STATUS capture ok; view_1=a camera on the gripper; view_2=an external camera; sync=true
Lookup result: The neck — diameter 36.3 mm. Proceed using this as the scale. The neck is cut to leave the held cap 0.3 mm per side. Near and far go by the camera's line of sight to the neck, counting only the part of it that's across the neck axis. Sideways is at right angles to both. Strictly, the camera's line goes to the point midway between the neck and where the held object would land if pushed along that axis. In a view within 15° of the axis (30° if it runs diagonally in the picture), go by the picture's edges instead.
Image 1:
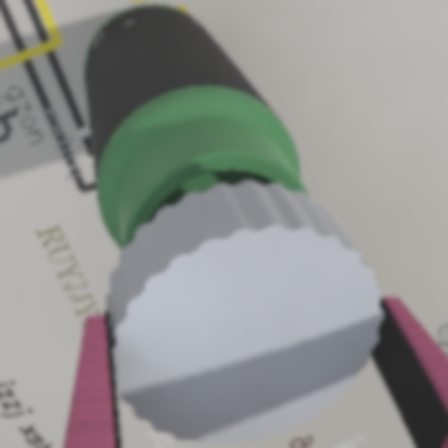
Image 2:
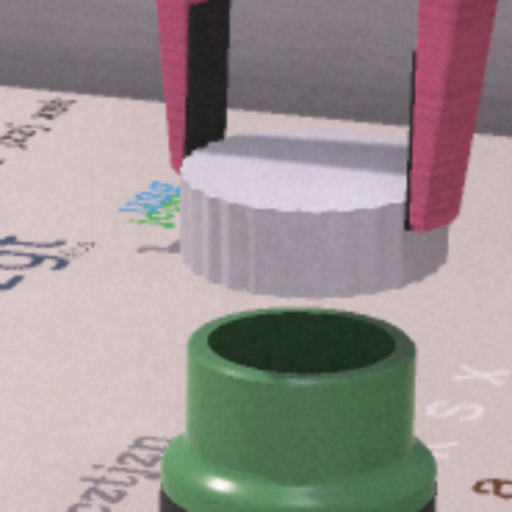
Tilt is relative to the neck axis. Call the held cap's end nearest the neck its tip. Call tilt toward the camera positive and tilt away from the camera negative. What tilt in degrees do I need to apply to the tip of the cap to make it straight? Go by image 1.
+2.1°
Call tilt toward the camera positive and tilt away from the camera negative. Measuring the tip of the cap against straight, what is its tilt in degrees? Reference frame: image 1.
-2.1°
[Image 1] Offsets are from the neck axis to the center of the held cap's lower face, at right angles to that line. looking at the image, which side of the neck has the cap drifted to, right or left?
left
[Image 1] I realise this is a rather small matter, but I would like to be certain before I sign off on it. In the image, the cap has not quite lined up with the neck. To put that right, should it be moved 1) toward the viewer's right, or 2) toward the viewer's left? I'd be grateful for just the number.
1
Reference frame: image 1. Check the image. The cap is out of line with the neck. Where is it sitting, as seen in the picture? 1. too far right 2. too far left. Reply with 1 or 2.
2
